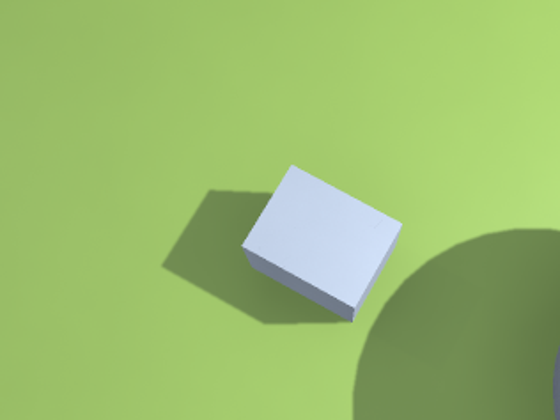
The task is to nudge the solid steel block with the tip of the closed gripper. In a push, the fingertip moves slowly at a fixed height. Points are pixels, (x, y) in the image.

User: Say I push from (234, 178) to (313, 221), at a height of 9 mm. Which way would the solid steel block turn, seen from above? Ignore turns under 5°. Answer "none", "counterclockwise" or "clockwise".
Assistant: clockwise
